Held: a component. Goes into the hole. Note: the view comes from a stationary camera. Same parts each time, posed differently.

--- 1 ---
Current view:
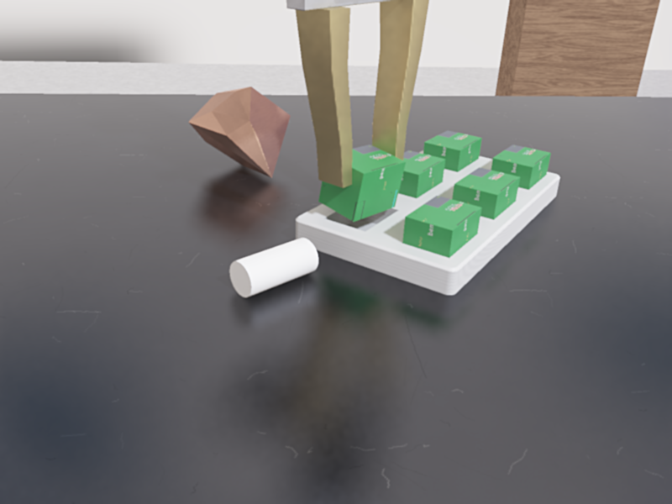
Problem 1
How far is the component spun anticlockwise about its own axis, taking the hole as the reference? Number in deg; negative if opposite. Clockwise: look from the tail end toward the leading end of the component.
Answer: -9
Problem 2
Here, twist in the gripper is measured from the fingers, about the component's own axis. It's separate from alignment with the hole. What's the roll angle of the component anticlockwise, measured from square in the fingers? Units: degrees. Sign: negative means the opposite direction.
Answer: 0
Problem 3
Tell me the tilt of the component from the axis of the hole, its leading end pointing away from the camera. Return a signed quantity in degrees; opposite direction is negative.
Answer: 2
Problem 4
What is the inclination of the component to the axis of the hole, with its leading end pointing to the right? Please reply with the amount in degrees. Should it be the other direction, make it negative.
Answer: -8
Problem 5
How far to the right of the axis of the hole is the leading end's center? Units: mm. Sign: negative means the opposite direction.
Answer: -3
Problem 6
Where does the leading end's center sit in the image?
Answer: (357, 204)
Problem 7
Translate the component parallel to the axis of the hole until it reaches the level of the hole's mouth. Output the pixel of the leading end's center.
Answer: (356, 212)
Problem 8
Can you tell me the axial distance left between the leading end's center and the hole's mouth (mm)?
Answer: 6

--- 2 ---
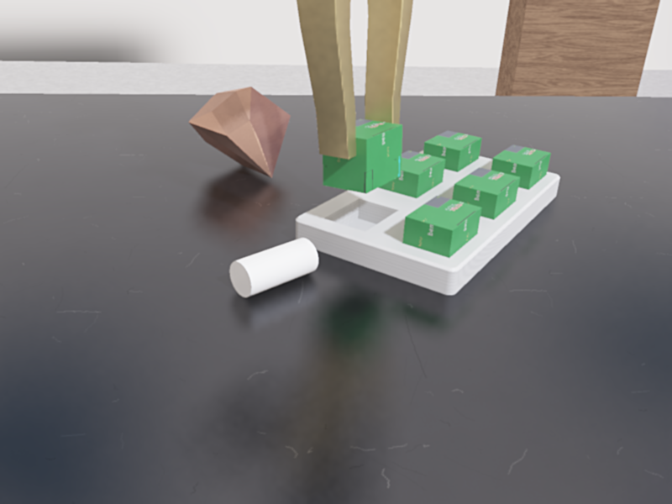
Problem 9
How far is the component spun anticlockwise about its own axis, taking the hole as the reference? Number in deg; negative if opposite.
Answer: 0
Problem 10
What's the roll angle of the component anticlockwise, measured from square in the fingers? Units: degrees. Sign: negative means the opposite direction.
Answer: 0
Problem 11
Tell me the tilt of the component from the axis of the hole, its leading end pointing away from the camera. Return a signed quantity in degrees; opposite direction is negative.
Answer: -3
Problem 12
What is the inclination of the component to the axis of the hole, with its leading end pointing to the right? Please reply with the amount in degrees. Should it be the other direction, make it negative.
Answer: 3
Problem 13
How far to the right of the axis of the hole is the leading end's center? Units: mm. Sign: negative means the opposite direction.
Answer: -1
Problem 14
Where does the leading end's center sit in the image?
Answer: (362, 180)
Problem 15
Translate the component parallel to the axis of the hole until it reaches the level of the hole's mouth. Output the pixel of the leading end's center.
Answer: (360, 220)
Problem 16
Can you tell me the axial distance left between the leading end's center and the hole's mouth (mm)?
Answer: 27

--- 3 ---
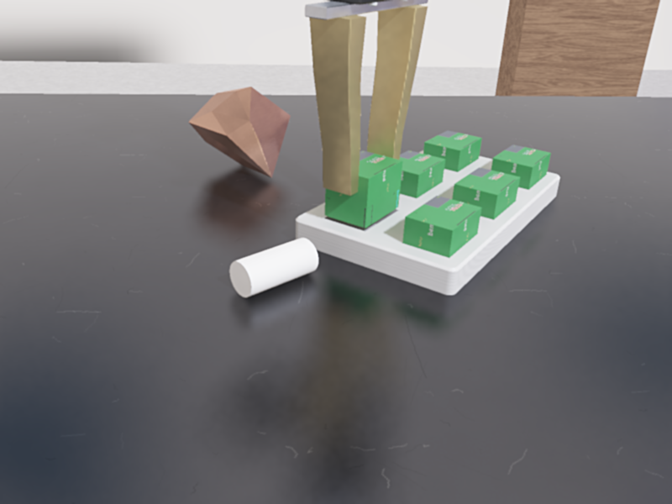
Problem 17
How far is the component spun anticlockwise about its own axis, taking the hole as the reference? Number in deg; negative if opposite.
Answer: 0
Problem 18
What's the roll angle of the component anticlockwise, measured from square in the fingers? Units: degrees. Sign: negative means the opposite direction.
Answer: 0
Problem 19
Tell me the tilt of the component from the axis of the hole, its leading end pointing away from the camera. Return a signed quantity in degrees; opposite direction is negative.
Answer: 0
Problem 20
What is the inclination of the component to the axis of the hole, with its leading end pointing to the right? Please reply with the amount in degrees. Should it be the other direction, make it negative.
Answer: 0
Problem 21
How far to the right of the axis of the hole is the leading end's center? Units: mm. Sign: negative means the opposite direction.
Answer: 0
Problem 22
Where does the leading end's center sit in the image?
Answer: (362, 211)
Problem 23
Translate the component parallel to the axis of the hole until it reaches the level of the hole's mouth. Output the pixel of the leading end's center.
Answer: (362, 214)
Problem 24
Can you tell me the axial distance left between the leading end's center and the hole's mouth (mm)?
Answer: 2

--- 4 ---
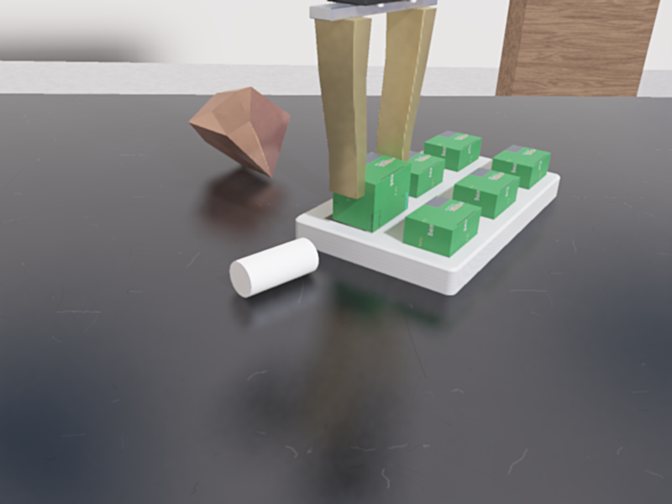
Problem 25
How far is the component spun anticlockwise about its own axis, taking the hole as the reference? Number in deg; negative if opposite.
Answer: -2
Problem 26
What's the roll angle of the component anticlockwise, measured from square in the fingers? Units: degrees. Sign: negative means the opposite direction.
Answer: 0
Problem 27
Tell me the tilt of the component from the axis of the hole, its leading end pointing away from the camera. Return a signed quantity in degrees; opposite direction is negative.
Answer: 3
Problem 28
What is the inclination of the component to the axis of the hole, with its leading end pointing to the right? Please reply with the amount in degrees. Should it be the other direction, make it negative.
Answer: 1
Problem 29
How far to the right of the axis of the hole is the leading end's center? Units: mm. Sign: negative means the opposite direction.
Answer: 6
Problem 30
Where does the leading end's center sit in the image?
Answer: (370, 214)
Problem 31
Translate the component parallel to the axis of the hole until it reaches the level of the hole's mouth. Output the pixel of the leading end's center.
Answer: (370, 216)
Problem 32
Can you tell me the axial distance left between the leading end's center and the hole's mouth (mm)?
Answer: 2
